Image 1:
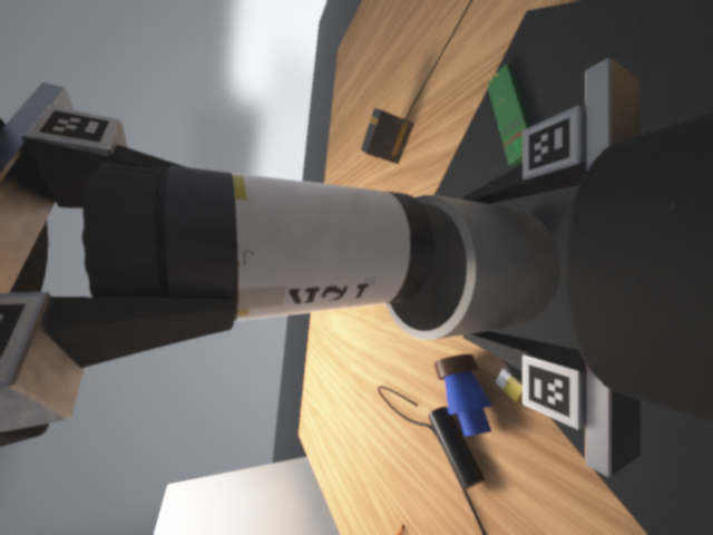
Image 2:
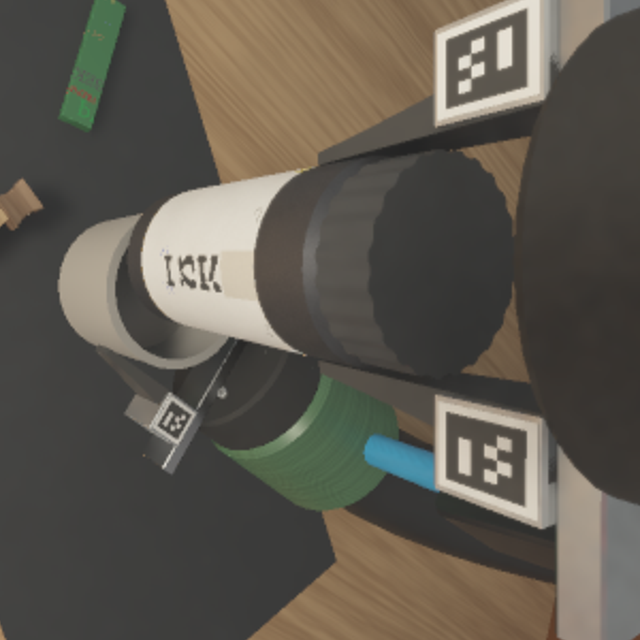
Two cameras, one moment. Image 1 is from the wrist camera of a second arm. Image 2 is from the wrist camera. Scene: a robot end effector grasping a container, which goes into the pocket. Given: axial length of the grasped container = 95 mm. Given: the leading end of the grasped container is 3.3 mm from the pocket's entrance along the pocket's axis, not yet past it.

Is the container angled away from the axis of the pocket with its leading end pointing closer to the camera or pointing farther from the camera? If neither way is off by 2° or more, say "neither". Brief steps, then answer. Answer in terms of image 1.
If it were straight, the container would be seen about 54° from end-on
It's seen about 53° from end-on
Its back end leans 54 - 53 = 1° closer to the camera, so its leading end points farther from the camera
Final answer: neither
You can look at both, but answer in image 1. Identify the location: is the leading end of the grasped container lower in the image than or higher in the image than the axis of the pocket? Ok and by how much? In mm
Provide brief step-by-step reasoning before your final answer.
Leading end at (399, 248), pocket at (415, 267)
Gap along the axis ≈ 3.3 mm
Pushed straight in, it lands at (405, 248)
Its miss has a component of 18.7 px up in the image
Scale that way ≈ 2.3 px/mm
Offset = 18.7 / 2.3 = 8.1 mm
Final answer: 8.1 mm higher
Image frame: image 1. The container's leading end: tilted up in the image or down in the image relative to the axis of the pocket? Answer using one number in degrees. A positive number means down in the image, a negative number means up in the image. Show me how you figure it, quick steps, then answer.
Leading end at (399, 248)
50 mm back along its center line: (284, 248)
If it were straight, that would be at (284, 243)
The difference has a component of 4.6 px down in the image
At about 2.82 px/mm, that's 4.6 / 2.82 = 1.6 mm
Its back end leans asin(1.6 / 50) = 2° that way, so its leading end points up in the image
Final answer: -2
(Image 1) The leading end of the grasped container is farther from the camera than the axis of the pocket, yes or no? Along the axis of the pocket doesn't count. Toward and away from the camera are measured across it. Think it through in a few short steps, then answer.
Image 1: leading end at (399, 248), pocket at (415, 267)
Image 2: leading end at (182, 258), pocket at (179, 288)
Let g be the gap along the axis, d the offset away from image 1's camera, and s the offset downward in image 1
s ≈ -8.1 mm
In image 1 it looks 7.2 mm out along the axis: 0.77 g + 0.63 d + 0.03 s = 7.2
In image 2 it looks 0.4 mm out along the axis: 0.54 g - 0.69 d - 0.49 s = 0.4
Solving: g = 3.3 mm, d = 7.8 mm
Final answer: yes
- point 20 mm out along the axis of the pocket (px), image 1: (375, 267)
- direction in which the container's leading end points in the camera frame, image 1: [0.89, -0.03, 0.46]
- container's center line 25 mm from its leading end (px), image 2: (224, 259)
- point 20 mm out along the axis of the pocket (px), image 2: (211, 290)
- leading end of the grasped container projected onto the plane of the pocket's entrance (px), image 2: (177, 258)
